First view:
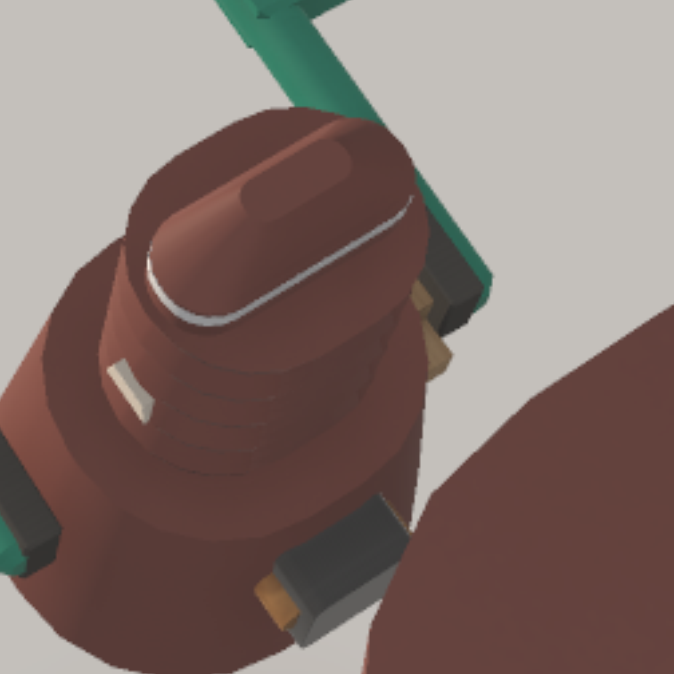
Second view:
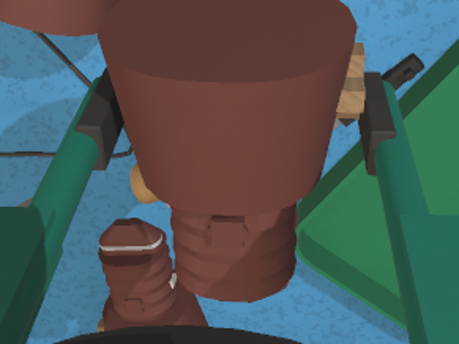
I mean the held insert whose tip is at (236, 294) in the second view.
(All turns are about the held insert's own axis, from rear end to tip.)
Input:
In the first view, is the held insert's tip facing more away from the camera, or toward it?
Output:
toward
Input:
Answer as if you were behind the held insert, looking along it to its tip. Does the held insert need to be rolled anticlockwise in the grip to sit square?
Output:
yes
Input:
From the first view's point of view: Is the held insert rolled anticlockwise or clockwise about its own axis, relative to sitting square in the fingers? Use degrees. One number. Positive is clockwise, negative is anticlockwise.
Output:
-2
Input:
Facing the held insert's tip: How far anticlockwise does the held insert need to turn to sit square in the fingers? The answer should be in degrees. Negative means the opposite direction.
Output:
-2
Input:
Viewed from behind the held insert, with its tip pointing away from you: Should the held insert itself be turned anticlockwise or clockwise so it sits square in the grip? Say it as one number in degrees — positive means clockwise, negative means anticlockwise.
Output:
-2
